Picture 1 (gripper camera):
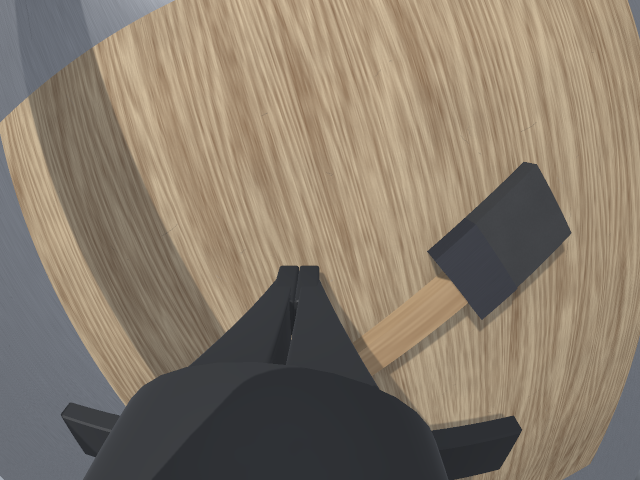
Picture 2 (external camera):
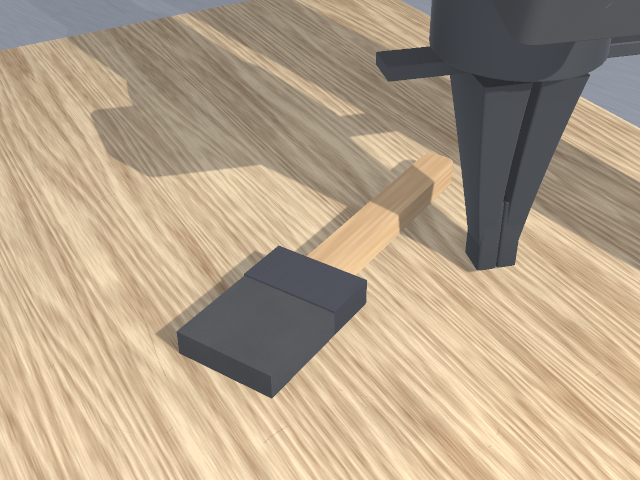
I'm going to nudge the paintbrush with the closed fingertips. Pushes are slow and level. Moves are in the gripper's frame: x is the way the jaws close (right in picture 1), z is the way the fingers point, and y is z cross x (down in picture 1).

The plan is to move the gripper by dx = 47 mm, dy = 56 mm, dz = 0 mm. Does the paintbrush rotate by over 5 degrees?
Yes

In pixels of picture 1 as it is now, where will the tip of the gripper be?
(384, 367)

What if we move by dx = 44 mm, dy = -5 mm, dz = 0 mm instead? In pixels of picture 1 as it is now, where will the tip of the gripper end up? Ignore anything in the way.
(389, 271)

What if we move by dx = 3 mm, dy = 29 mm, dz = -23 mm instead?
(306, 356)
